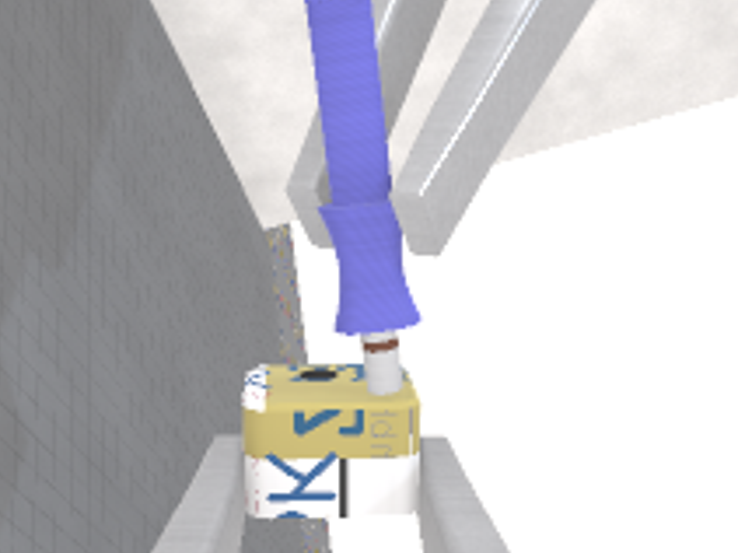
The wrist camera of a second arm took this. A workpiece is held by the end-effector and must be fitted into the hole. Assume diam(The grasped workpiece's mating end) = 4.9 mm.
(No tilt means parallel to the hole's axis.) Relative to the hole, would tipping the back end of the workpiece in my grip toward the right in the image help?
Yes
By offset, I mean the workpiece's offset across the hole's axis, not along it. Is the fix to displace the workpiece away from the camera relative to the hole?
Yes
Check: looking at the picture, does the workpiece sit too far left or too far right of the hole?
Too far right
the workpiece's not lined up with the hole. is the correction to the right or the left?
to the left
